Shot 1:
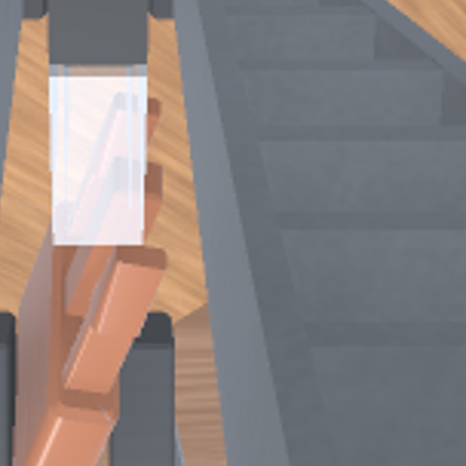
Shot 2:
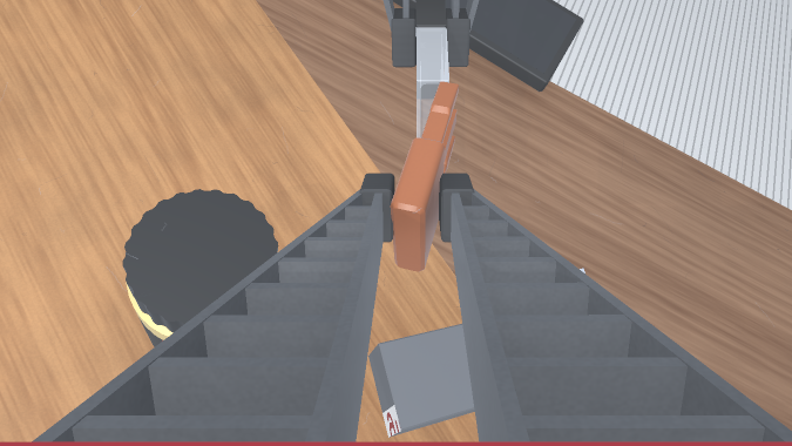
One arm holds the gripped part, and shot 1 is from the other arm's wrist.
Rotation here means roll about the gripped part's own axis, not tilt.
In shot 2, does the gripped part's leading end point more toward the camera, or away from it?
Away
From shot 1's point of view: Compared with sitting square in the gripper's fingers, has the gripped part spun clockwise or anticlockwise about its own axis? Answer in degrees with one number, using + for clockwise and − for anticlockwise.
0
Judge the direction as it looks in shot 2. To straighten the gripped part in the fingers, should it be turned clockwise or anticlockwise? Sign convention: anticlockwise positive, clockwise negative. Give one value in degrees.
0
